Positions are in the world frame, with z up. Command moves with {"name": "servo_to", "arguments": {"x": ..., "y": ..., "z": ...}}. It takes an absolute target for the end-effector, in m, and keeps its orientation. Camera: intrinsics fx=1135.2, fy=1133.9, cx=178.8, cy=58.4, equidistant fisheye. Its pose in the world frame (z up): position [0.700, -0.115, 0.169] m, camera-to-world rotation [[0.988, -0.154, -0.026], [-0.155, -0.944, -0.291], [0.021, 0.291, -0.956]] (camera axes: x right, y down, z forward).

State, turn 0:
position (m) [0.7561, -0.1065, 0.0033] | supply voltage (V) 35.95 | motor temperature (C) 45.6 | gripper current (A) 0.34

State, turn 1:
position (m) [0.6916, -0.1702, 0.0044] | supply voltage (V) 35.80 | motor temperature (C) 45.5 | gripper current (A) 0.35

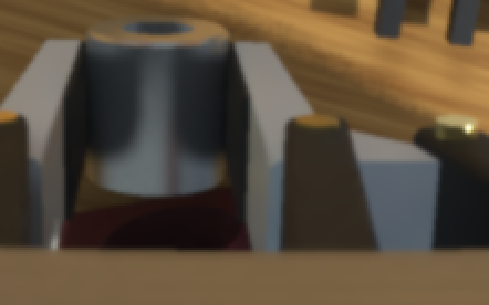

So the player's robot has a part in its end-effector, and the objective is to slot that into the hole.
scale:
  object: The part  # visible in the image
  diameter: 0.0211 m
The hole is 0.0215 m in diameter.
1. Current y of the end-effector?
-0.1702
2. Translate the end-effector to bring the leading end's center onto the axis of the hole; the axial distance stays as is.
{"name": "servo_to", "arguments": {"x": 0.6922, "y": -0.1702, "z": 0.0064}}
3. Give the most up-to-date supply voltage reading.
35.80 V
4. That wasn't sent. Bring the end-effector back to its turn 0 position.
{"name": "servo_to", "arguments": {"x": 0.7561, "y": -0.1065, "z": 0.0033}}
